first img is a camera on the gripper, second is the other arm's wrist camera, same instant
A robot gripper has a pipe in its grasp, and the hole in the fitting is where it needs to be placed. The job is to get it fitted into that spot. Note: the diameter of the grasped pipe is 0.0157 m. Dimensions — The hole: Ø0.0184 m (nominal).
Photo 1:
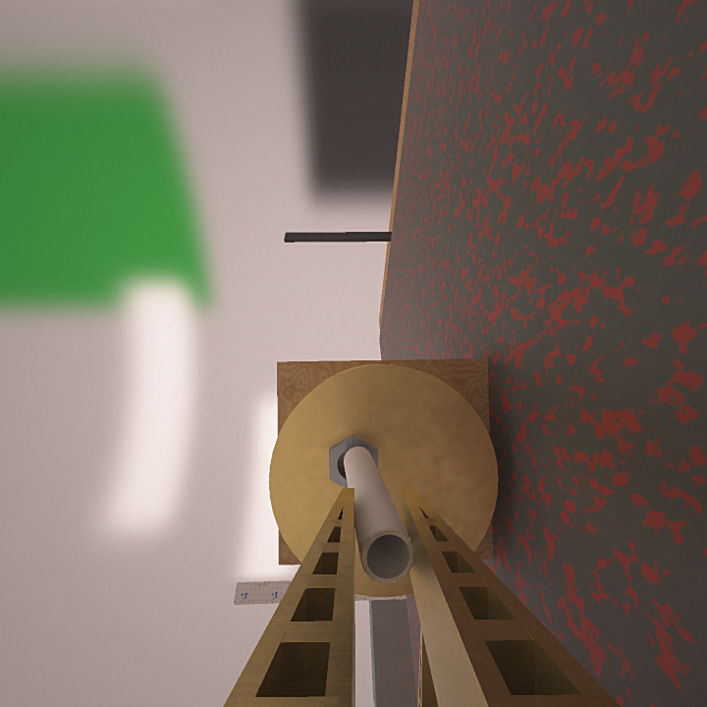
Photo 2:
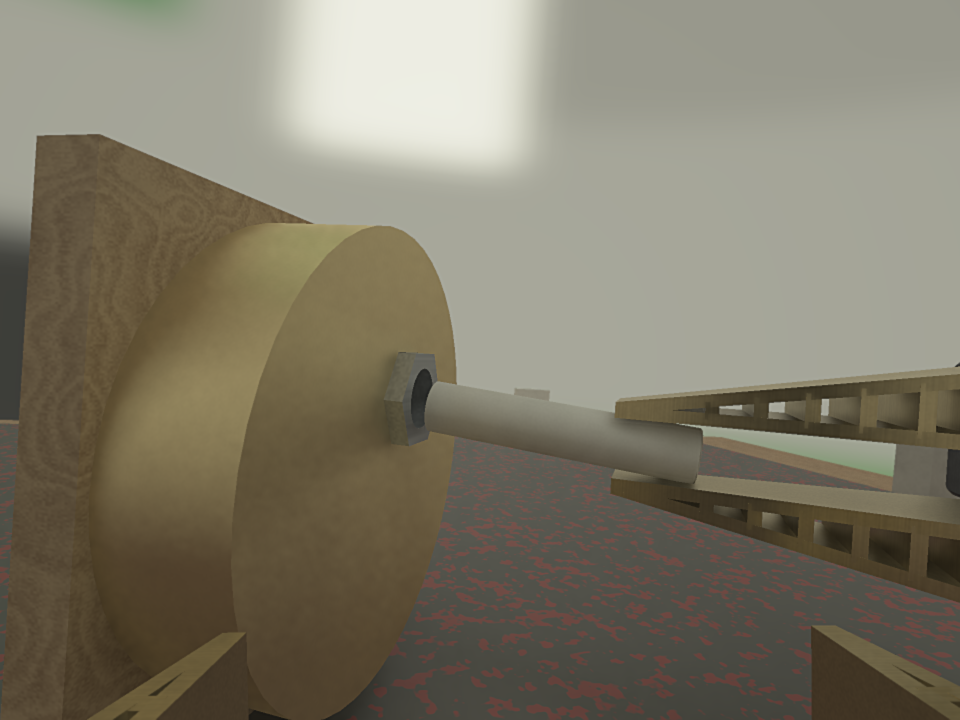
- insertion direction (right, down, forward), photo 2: [-0.96, -0.08, 0.26]
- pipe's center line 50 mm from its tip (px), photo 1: (372, 506)
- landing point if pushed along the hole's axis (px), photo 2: (425, 405)
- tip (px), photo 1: (357, 460)
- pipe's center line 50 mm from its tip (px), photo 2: (595, 437)

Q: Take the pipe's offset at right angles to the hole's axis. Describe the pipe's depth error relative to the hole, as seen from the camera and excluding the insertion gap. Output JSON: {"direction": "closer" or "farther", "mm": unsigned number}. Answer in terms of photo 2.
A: {"direction": "farther", "mm": 3.4}

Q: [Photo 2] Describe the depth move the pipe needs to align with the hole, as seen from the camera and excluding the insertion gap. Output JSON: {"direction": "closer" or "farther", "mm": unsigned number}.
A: {"direction": "closer", "mm": 3.4}
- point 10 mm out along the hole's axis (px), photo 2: (453, 401)
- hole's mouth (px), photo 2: (422, 398)

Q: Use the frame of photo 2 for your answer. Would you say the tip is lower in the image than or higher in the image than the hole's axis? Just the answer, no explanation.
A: lower

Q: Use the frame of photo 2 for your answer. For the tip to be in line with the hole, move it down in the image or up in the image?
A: up

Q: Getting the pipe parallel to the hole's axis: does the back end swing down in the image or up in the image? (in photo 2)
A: up
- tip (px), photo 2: (434, 406)
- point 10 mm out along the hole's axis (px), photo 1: (354, 471)
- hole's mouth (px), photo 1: (353, 464)
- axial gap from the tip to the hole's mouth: 3.0 mm
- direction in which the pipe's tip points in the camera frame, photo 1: [-0.09, 0.02, 1.00]
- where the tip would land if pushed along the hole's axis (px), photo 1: (357, 459)
